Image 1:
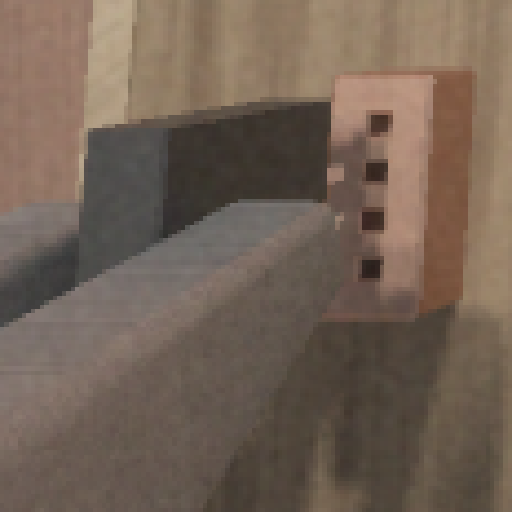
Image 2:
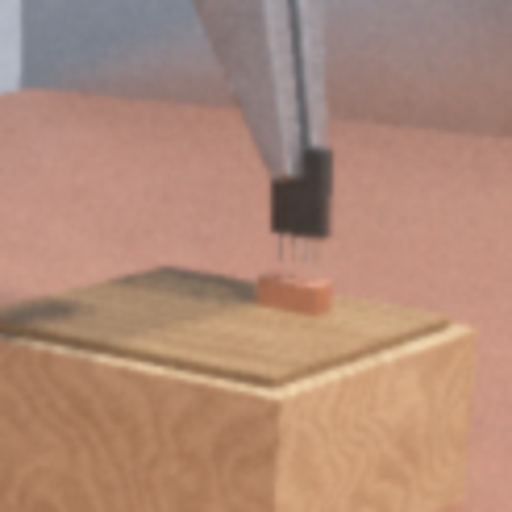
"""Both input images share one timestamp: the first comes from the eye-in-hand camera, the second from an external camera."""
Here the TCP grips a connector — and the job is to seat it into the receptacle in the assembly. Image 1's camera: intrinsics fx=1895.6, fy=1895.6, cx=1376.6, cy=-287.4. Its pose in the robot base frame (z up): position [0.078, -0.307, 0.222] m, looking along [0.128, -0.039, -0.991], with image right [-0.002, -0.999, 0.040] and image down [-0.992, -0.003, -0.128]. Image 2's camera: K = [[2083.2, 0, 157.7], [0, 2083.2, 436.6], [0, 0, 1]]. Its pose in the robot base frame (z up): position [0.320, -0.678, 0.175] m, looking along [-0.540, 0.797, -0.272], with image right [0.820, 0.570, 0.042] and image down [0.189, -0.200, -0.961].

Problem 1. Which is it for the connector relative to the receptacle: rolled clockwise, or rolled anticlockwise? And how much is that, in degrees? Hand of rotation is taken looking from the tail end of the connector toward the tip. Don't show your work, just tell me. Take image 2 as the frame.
0°
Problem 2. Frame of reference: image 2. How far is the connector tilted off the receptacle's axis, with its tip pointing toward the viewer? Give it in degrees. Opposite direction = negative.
-3
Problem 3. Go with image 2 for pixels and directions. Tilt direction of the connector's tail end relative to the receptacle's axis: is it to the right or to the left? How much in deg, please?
2° left
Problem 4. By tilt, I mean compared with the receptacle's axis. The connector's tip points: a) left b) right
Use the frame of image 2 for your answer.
b
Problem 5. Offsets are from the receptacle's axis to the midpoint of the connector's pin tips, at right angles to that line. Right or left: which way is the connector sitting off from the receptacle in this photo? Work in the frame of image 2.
right
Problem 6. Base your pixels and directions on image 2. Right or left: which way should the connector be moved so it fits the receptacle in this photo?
left
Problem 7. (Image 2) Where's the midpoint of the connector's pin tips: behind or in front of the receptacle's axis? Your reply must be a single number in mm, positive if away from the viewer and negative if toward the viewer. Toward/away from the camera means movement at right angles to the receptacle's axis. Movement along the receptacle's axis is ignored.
0.4
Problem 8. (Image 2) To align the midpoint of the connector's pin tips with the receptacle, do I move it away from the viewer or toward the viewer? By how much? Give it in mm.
0.4 mm toward
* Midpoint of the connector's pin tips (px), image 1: x=334, y=197
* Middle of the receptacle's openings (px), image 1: x=373, y=196
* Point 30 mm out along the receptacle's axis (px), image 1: x=126, y=260
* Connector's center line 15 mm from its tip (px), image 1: x=234, y=227
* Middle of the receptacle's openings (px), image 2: x=295, y=278
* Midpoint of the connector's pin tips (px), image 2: x=299, y=261
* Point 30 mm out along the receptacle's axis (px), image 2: x=302, y=158
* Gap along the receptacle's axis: 4.3 mm
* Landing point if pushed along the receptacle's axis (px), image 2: x=298, y=278
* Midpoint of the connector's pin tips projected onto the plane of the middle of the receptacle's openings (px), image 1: x=363, y=189
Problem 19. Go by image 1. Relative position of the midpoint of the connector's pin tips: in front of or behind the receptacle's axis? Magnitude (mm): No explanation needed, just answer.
0.6 mm behind
